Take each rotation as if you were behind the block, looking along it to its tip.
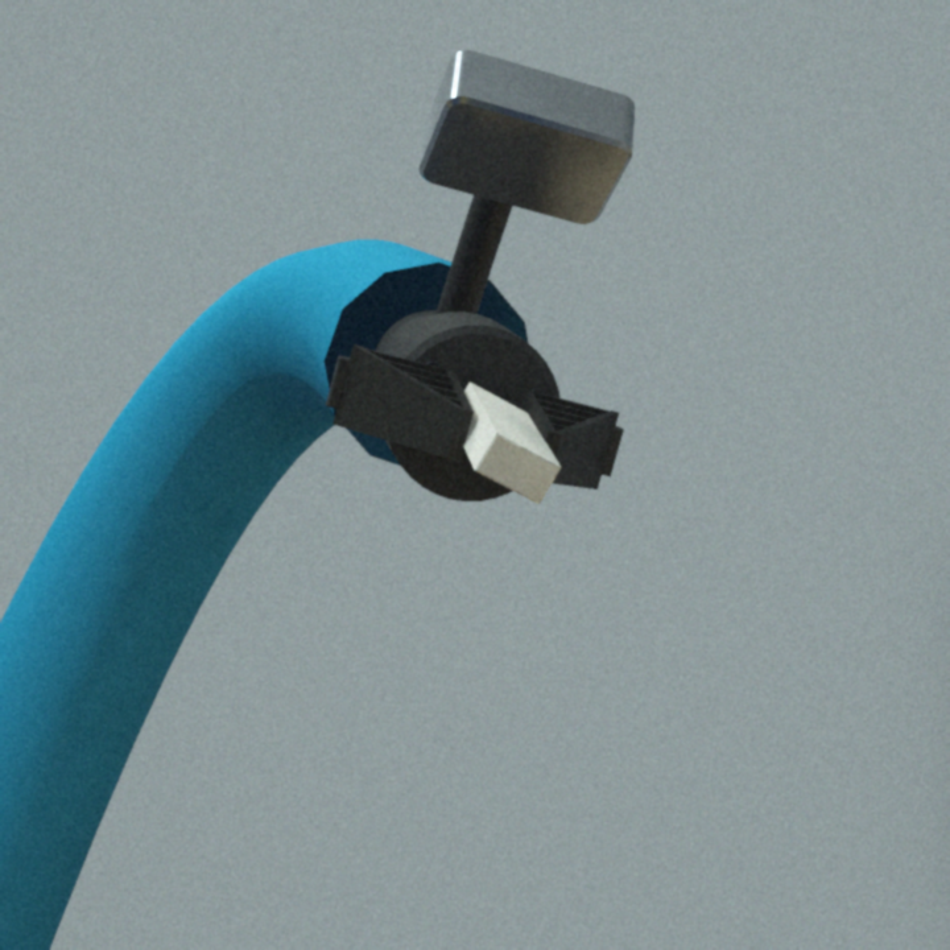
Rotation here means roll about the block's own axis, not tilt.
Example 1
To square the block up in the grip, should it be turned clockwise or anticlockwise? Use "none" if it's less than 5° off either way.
Clockwise

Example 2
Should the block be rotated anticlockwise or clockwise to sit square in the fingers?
Clockwise
